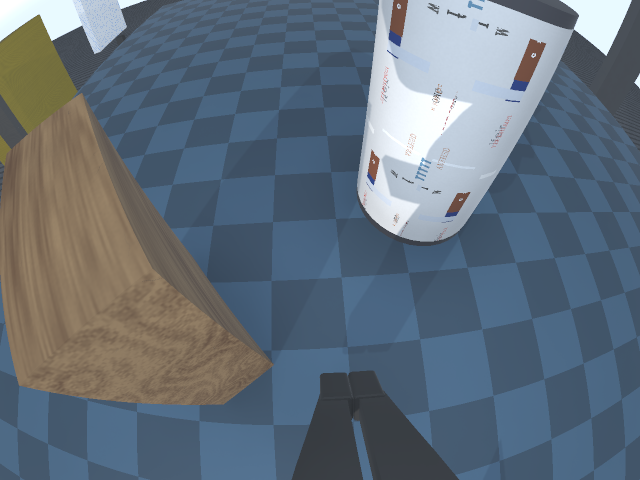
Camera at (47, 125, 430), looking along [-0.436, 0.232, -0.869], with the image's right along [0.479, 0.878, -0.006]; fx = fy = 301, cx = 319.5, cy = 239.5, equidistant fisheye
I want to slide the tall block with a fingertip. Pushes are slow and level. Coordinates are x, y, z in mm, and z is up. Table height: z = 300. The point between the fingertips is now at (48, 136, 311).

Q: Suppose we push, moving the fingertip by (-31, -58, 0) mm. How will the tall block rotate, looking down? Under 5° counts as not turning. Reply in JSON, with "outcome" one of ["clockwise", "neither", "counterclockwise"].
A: {"outcome": "clockwise"}

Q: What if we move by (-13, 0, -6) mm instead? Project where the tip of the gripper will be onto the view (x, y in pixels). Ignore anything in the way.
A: (330, 356)
